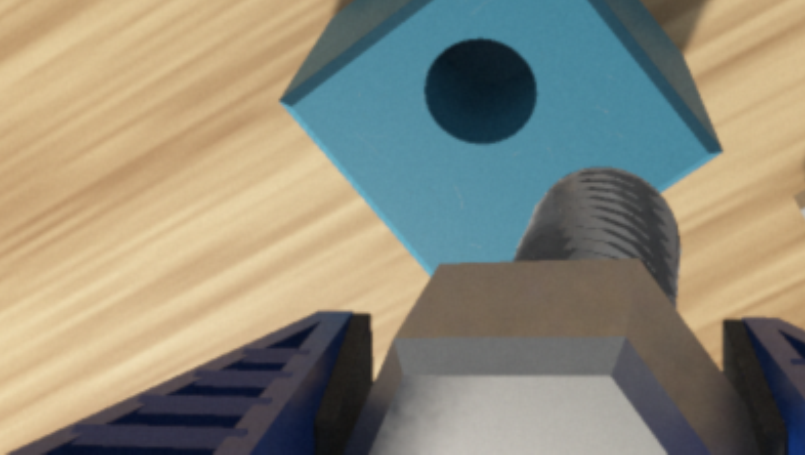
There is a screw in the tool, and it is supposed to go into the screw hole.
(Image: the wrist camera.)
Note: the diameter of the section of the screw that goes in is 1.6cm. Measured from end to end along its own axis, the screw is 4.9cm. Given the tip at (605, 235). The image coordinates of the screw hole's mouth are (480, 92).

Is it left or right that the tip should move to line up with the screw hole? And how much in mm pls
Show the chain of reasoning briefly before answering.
Tip at (605, 235), screw hole at (480, 92)
Gap along the axis ≈ 40.4 mm
Pushed straight in, it lands at (587, 94)
Its miss has a component of 106.7 px right
Scale that way ≈ 6.94 px/mm
Offset = 106.7 / 6.94 = 15.4 mm
So: Left, 15.4 mm

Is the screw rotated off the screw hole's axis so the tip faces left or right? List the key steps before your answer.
Tip at (605, 235)
30 mm back along its center line: (568, 380)
If it were straight, that would be at (631, 427)
The difference has a component of 62.9 px left
At about 12.92 px/mm, that's 62.9 / 12.92 = 4.9 mm
Its back end leans asin(4.9 / 30) = 9° that way, so its tip points right
So: Right

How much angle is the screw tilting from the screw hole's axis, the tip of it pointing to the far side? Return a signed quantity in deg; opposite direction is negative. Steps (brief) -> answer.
If it were straight, the screw would be seen about 29° from end-on
It's seen about 23° from end-on
Its back end leans 29 - 23 = 6° to the near side, so its tip points to the far side
So: 6
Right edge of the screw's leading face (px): (675, 241)
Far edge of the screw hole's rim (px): (481, 144)
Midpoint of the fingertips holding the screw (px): (545, 381)
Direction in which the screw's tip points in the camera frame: [0.25, -0.13, 0.96]
